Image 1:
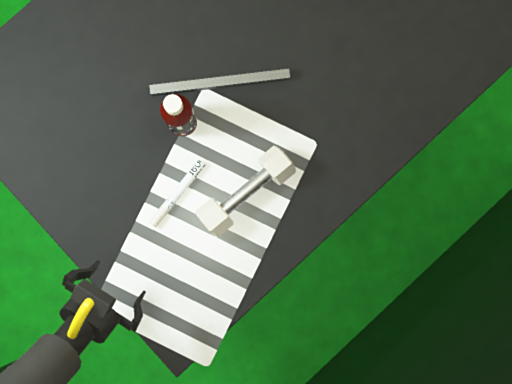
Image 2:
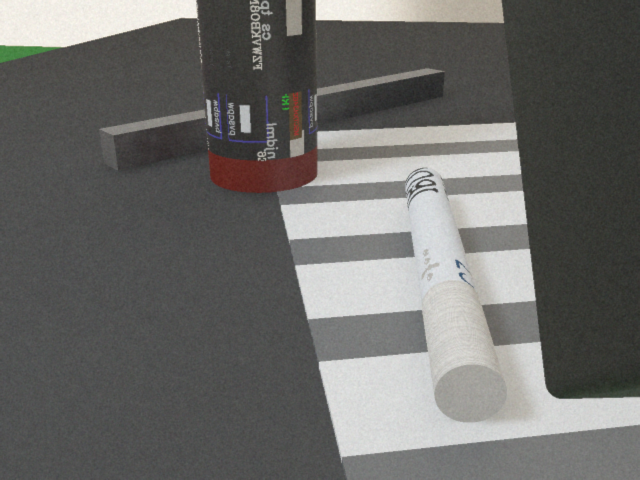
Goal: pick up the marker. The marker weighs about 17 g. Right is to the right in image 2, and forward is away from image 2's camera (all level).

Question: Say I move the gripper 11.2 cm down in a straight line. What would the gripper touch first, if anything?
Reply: The table
